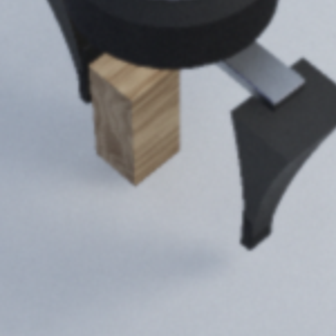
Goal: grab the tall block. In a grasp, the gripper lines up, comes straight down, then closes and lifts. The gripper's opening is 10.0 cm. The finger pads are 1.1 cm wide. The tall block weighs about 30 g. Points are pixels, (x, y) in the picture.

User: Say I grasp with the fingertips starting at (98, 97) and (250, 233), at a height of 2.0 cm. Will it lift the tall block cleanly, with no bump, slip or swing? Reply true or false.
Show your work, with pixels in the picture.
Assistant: Way in: clear.
The fingers overlap it by 4.5 cm from their tips.
Width at the pads: 2.6 cm
Once gripped, the pads press on it head-on.
Weight: about 30 g
Center of mass: (136, 110), 0.2 cm horizontally from the middle of where it's gripped
The pads can hold that.
Answer: true
